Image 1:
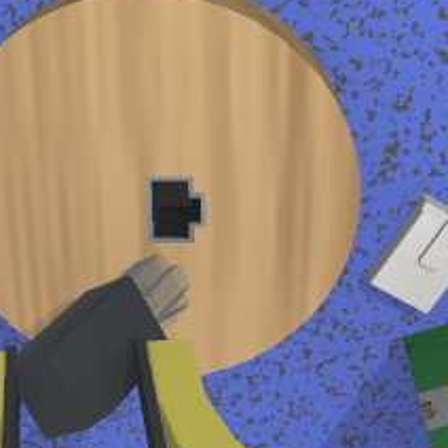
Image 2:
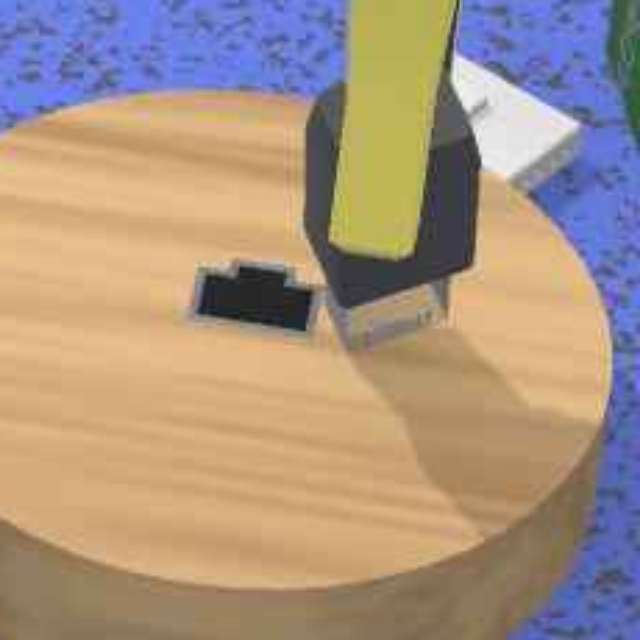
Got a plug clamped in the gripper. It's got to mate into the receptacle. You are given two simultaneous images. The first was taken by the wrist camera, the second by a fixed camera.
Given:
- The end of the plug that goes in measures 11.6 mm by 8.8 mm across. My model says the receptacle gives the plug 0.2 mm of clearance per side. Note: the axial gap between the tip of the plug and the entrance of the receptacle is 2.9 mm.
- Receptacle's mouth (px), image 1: (170, 209)
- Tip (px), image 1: (162, 282)
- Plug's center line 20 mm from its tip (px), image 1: (115, 331)
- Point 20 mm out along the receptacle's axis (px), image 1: (162, 258)
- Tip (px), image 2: (385, 313)
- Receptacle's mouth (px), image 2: (255, 302)
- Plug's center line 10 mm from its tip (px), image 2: (387, 268)
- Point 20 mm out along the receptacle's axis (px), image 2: (268, 163)
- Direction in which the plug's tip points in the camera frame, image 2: [0.12, 0.53, 0.84]
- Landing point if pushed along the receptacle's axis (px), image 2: (383, 332)
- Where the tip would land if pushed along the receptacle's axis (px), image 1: (164, 275)
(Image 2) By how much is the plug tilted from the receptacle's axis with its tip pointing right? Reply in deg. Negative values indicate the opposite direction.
2
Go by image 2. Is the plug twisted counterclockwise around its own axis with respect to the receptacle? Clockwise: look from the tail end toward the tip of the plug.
Yes
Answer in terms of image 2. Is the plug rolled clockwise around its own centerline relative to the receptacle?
No
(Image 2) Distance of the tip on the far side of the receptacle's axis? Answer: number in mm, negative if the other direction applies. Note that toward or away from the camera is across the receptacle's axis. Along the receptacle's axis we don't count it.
-2.6
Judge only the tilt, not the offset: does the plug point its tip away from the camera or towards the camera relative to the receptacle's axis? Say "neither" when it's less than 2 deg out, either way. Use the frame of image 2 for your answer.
Away
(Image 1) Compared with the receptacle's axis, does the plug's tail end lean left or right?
Left
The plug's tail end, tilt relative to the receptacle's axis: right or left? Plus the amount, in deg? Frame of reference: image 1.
20 deg left
